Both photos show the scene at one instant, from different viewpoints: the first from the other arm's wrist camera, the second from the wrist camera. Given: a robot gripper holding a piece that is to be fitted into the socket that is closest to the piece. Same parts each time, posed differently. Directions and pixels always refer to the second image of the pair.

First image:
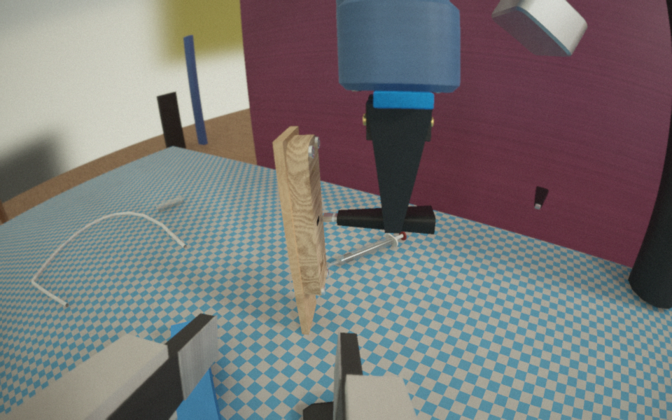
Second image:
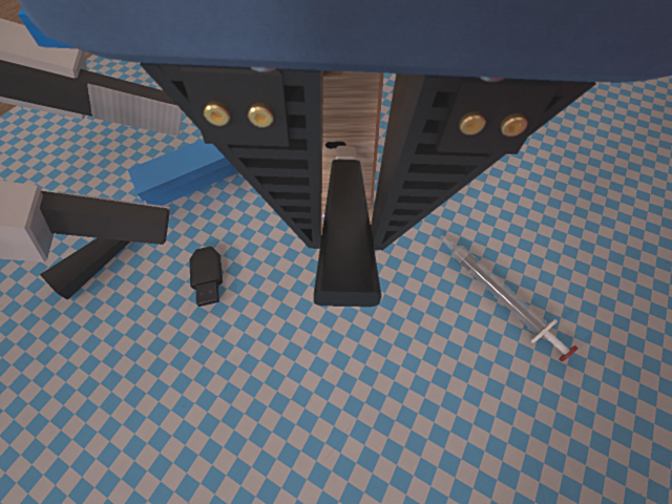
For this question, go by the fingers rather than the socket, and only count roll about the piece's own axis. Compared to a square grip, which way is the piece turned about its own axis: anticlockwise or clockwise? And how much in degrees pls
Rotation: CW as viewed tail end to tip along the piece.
0 deg
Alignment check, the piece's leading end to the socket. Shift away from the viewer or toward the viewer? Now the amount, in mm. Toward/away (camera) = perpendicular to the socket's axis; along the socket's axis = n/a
0.4 mm away
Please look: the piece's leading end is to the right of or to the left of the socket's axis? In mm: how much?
4.2 mm right
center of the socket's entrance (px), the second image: [335, 145]
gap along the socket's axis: 2.7 mm

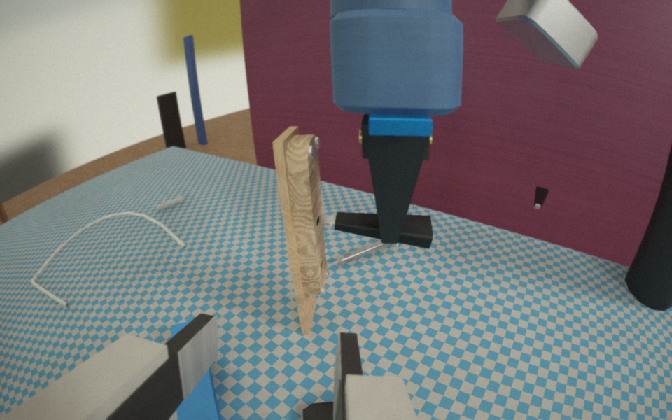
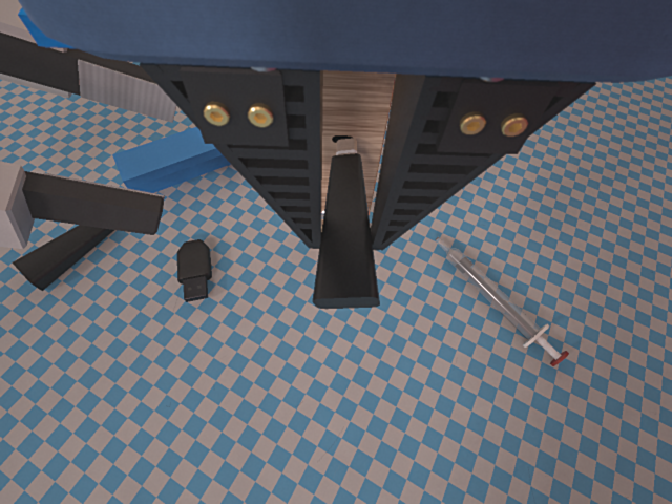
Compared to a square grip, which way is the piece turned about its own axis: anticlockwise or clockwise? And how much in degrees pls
12 deg anticlockwise
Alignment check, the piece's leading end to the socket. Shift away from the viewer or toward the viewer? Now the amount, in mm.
0.4 mm away
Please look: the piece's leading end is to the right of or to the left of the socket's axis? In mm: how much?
1.6 mm right
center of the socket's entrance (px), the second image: [342, 139]
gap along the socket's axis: 1.7 mm

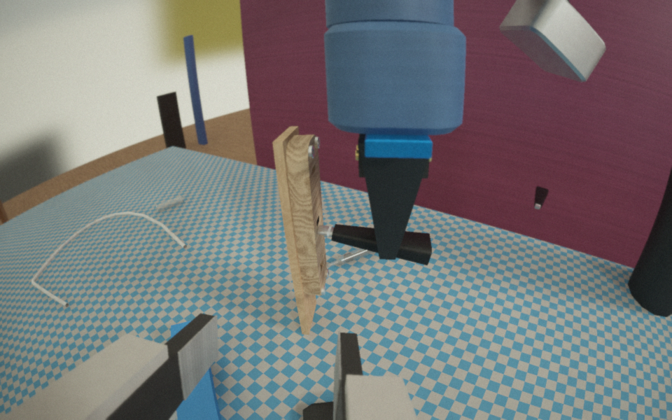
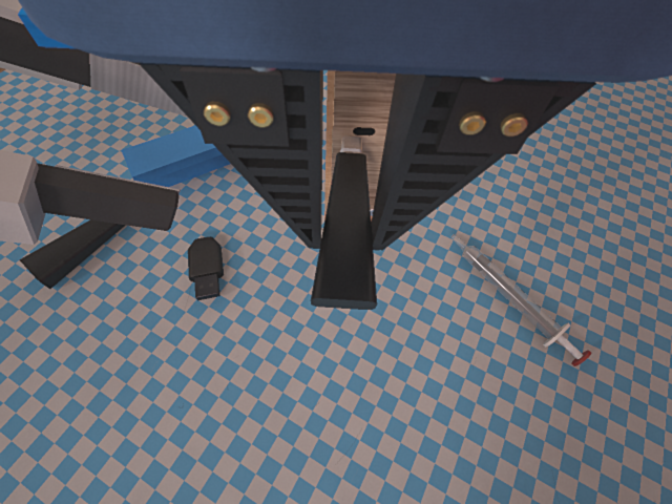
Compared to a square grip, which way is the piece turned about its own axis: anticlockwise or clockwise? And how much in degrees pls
0 deg
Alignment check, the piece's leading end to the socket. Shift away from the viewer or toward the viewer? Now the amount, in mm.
2.7 mm toward
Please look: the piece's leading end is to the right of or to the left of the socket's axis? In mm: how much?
4.8 mm left
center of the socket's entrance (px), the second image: [364, 131]
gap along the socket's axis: 0.9 mm
